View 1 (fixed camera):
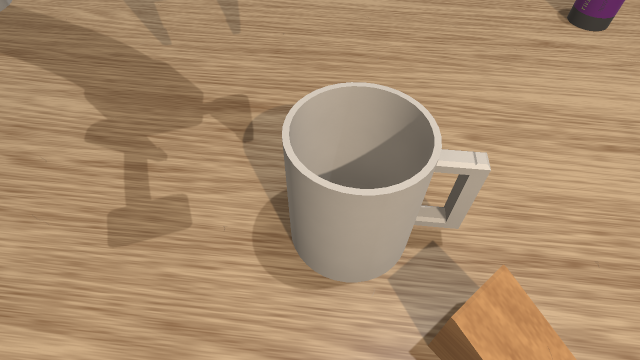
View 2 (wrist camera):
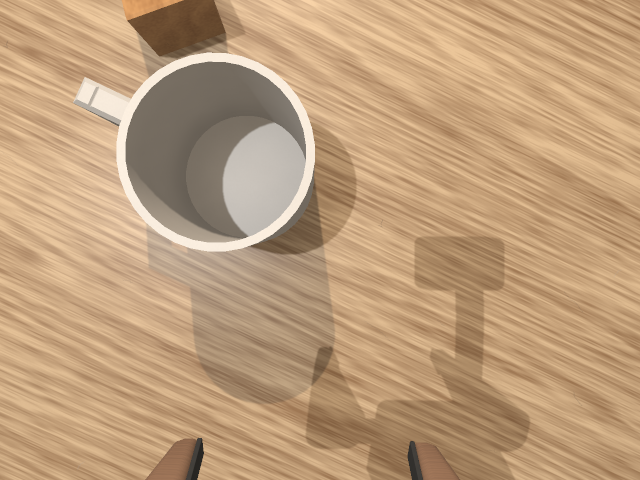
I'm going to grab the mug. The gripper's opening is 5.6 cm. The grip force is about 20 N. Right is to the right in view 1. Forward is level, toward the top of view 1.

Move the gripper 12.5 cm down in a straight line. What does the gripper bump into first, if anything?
Nothing
